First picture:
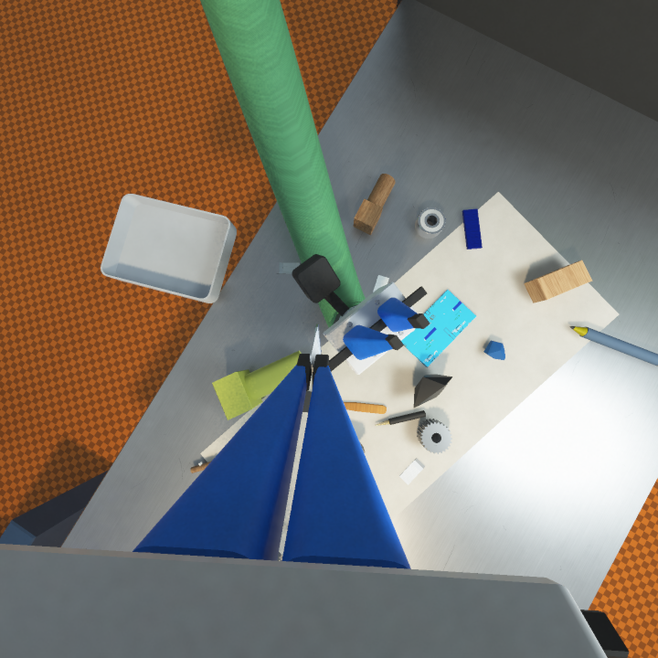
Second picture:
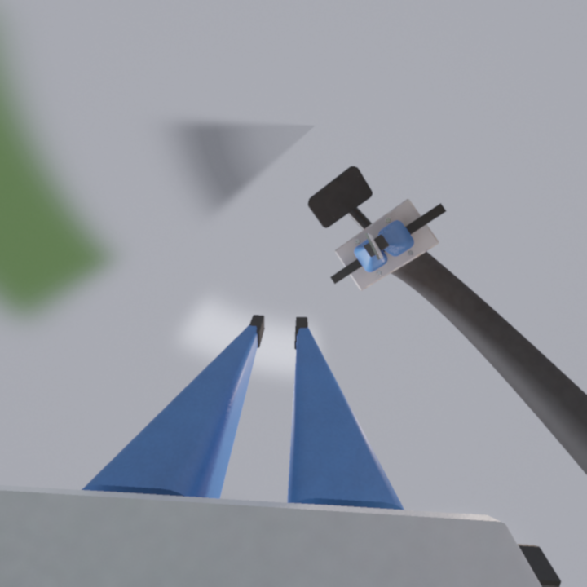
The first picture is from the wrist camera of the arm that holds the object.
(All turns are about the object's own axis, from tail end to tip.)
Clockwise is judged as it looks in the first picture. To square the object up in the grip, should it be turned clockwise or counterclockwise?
Clockwise
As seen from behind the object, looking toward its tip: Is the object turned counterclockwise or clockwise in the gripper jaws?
Counterclockwise
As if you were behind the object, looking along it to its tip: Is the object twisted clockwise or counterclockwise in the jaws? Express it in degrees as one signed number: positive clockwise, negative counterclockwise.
-7
